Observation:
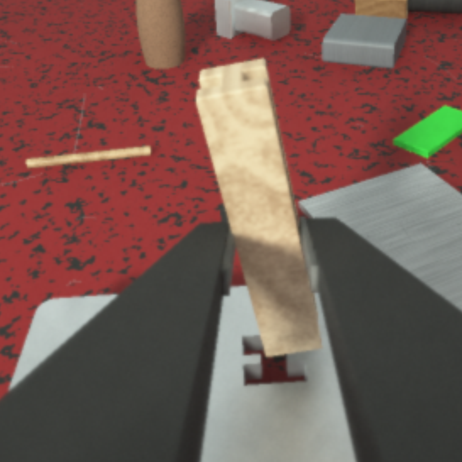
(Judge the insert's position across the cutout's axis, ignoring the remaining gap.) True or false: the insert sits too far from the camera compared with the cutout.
True
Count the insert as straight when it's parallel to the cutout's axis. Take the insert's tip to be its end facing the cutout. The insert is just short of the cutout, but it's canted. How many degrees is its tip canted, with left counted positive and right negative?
-9°
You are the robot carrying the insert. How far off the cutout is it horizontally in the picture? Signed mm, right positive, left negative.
+5 mm
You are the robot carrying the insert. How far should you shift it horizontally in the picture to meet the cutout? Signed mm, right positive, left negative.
-5 mm
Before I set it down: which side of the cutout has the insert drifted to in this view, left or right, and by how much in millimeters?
Right, 5 millimeters
